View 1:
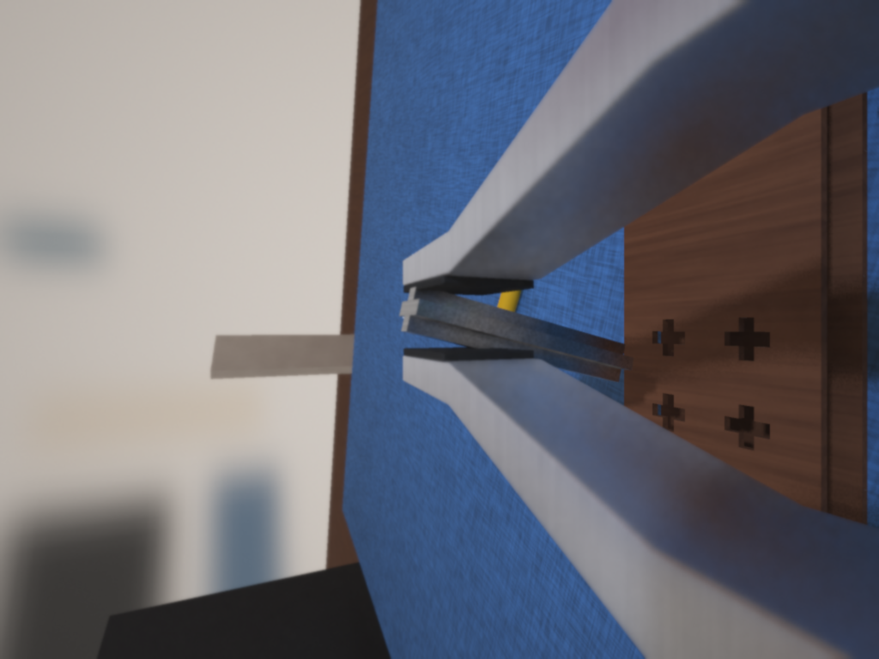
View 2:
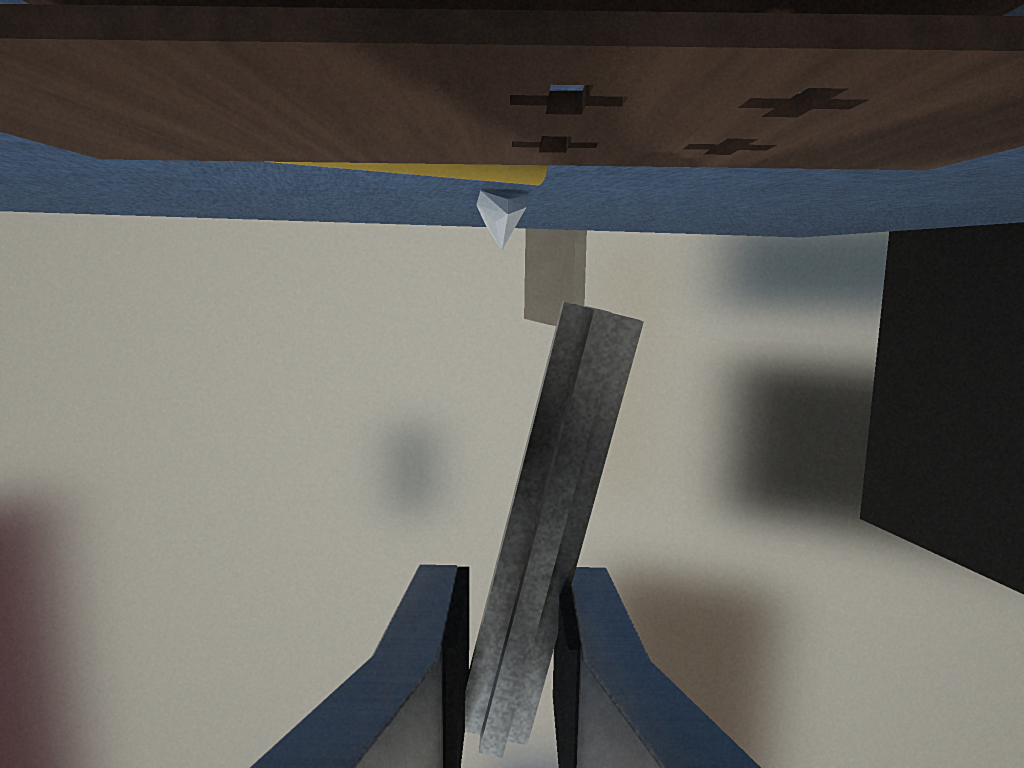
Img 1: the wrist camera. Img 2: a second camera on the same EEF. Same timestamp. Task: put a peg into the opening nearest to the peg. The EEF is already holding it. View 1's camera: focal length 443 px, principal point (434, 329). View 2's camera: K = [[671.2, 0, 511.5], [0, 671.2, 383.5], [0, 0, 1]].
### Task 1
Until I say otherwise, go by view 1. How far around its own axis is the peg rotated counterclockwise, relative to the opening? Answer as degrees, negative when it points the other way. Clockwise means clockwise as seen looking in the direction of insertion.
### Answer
0.0
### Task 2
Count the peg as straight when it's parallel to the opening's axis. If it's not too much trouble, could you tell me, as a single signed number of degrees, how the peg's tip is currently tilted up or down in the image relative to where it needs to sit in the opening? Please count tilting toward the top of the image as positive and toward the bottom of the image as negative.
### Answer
-12.8°
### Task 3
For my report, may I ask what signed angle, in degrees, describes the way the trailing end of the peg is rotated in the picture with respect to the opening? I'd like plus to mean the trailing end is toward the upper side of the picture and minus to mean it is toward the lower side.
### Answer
+12.8°
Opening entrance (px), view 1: (668, 337)
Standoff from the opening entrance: 21 mm
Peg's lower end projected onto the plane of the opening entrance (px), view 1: (670, 360)
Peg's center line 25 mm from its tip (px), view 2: (556, 486)
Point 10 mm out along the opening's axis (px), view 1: (644, 337)
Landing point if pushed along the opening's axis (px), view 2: (608, 144)
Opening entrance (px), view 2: (554, 144)
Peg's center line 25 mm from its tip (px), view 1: (546, 344)
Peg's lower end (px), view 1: (617, 362)
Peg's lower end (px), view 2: (602, 311)
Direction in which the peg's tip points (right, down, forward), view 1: [0.89, 0.22, 0.39]
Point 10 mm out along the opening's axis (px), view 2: (552, 224)
